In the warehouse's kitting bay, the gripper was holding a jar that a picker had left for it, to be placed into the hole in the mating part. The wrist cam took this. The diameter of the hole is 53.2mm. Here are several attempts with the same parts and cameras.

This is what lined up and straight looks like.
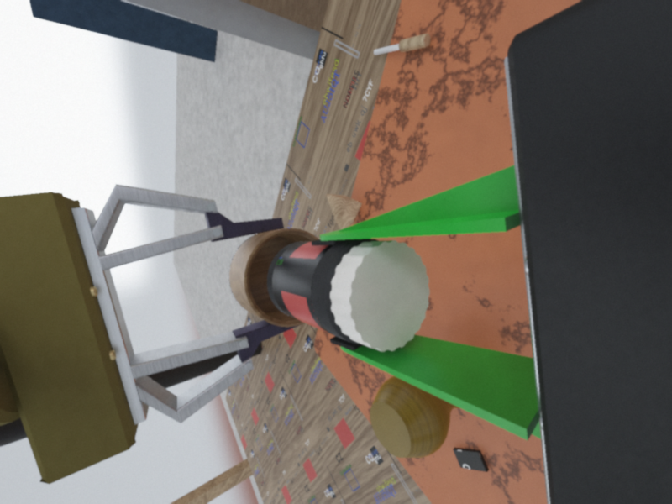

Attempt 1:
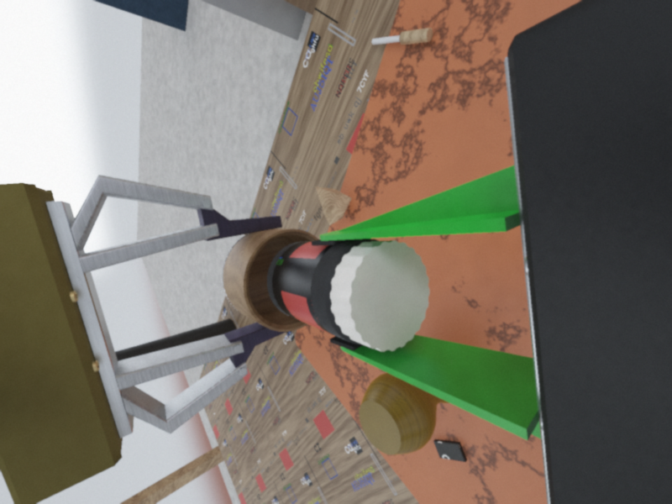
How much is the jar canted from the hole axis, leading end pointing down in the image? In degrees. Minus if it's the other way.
+1
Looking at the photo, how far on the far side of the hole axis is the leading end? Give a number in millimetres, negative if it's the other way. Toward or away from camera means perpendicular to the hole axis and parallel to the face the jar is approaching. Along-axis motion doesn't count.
+3
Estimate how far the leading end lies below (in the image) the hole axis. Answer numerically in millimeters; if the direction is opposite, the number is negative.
-2
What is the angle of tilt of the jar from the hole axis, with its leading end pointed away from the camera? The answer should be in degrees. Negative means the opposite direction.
+6
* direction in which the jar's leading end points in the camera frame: [-0.56, -0.01, 0.83]

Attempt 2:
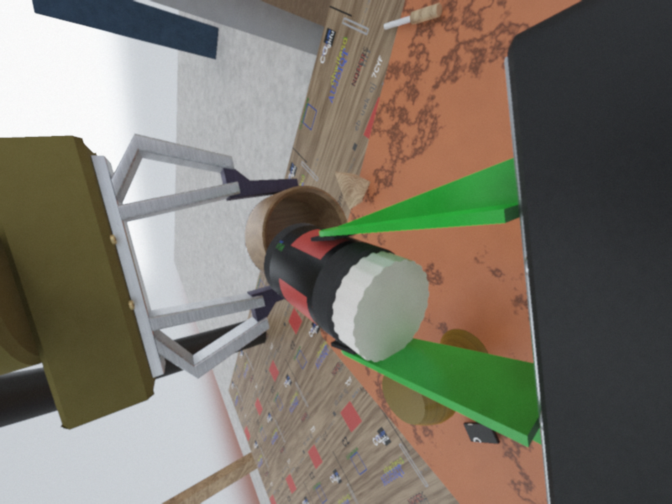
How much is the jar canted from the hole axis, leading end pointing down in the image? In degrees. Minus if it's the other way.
-14
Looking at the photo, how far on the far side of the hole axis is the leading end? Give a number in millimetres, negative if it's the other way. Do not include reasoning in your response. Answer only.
-11
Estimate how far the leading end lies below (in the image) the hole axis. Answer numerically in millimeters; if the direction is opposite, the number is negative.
+15
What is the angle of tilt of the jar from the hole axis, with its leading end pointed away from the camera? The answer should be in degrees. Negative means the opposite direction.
-3
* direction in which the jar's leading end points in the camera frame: [-0.59, -0.25, 0.77]

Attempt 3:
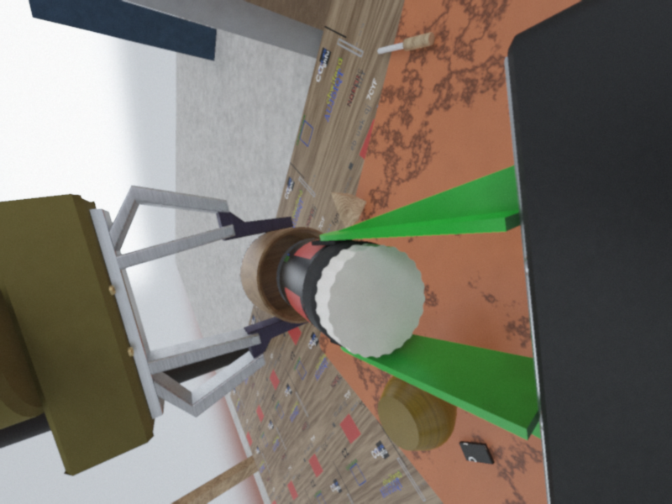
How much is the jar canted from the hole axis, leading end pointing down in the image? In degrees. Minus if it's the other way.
-5
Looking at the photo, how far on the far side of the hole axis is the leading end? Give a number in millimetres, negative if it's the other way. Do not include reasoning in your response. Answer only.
0
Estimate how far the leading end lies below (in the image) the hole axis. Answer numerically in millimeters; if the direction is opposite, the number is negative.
-1
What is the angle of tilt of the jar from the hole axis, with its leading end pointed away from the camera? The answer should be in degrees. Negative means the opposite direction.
+9
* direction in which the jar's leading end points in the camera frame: [-0.40, -0.06, 0.91]

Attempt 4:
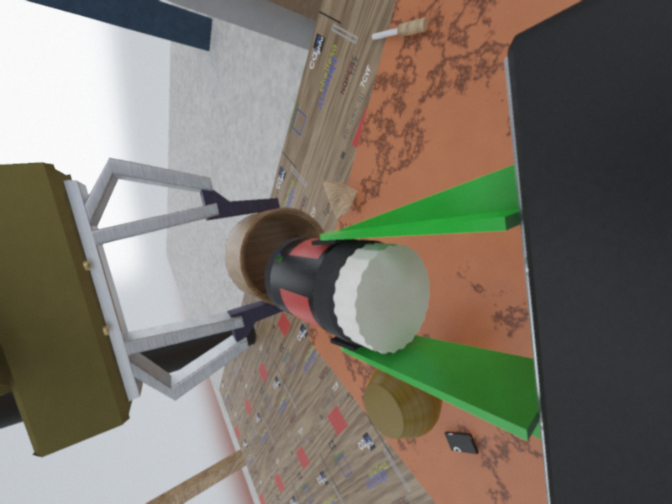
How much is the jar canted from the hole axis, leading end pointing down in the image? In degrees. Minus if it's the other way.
-1
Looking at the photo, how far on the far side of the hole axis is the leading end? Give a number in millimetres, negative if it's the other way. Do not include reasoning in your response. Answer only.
+2
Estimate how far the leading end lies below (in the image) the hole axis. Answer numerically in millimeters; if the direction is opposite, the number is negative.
+10
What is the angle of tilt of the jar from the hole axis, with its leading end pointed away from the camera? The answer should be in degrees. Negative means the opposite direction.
-2
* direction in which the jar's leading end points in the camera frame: [-0.60, -0.06, 0.80]
